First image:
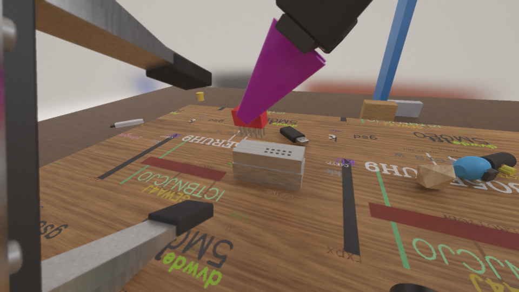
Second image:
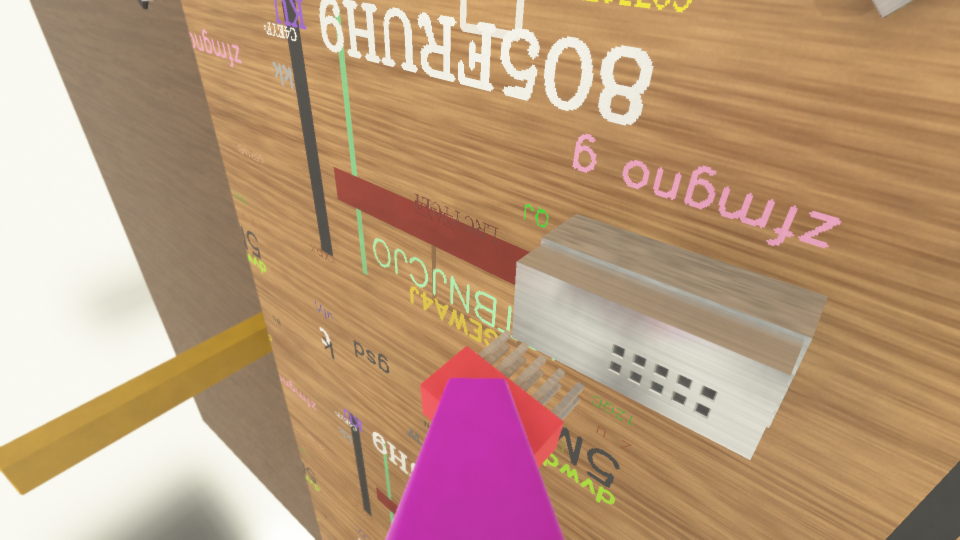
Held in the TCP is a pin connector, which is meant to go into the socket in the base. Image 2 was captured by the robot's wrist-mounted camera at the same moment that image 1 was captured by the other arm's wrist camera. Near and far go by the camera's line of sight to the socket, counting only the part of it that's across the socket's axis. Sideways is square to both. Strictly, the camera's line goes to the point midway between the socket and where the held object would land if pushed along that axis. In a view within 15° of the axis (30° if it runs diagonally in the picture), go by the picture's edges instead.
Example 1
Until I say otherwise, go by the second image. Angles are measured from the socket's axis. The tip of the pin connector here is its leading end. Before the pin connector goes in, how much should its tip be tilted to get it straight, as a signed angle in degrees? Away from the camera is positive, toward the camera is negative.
+9°
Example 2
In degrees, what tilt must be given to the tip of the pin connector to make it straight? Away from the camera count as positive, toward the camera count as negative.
+9°
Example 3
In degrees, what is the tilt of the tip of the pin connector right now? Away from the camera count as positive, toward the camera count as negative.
-9°
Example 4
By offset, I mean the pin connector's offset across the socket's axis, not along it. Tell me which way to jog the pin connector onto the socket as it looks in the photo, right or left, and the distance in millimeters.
Right, 21.1 millimeters
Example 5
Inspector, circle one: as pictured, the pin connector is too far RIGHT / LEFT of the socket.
Left
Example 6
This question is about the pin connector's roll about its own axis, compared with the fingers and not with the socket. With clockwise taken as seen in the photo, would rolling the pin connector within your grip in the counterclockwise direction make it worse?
No
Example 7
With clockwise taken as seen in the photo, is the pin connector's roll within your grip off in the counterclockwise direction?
No
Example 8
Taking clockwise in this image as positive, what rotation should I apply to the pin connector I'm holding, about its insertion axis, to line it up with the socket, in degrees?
-9°
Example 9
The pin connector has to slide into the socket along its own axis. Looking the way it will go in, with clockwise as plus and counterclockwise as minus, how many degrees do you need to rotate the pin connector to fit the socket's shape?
-9°
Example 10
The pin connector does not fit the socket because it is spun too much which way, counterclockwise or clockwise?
clockwise
